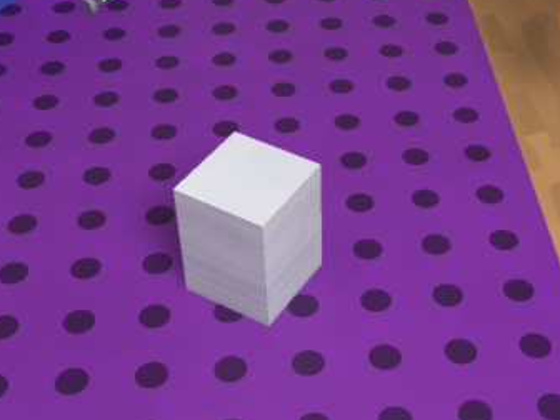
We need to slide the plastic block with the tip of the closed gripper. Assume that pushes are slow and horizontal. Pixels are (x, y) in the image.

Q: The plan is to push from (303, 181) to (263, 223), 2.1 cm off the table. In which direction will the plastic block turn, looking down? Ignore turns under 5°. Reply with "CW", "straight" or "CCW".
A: straight
